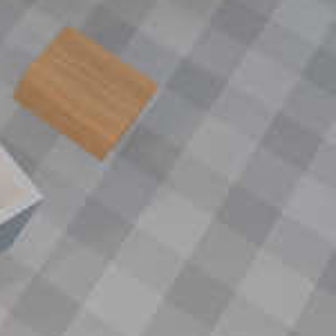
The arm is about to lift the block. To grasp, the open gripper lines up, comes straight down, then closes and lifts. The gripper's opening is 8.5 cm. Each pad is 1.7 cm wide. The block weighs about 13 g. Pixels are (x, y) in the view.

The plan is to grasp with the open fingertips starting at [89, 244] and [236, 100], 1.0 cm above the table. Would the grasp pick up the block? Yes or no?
No
